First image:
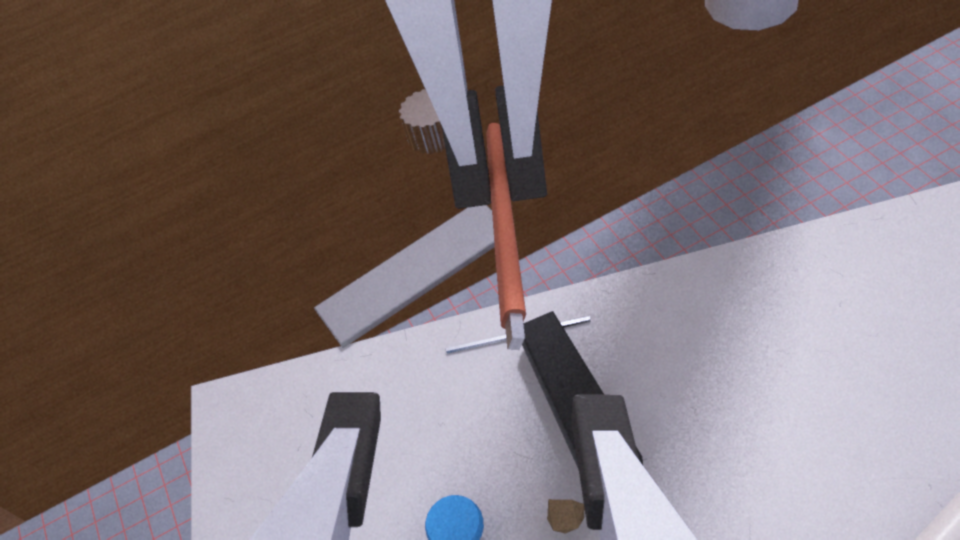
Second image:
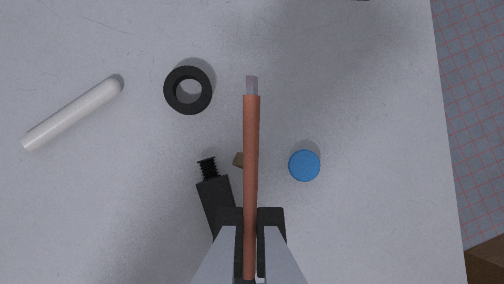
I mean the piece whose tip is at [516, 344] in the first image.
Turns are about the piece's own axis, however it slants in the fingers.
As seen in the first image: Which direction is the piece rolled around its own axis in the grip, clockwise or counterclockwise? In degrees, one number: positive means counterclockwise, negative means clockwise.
-20
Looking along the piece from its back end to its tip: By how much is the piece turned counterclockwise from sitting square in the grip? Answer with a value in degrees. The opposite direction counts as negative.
20
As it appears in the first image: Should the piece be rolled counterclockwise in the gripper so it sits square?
Yes
